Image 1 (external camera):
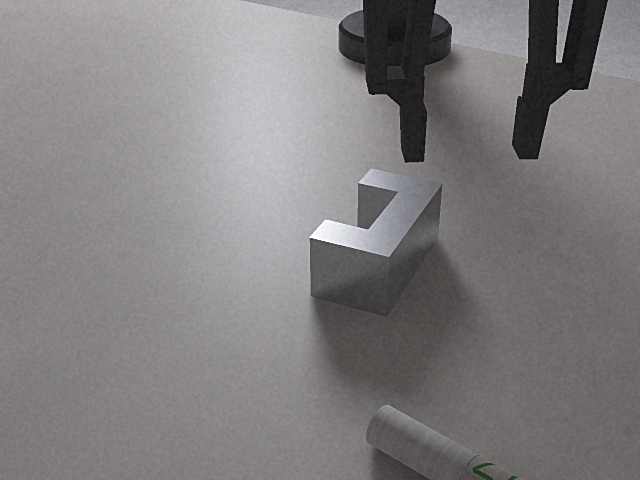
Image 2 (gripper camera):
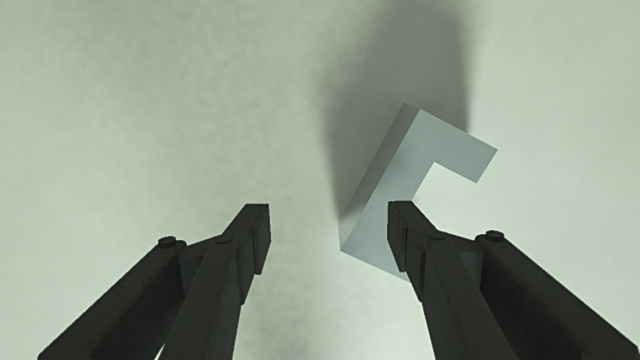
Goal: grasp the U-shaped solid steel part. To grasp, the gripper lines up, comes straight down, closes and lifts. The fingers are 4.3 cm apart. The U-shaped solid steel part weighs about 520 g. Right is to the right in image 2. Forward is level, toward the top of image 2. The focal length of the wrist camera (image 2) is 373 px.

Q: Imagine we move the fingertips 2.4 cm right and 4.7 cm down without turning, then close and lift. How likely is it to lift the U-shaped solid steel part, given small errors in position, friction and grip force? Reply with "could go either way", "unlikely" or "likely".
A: likely
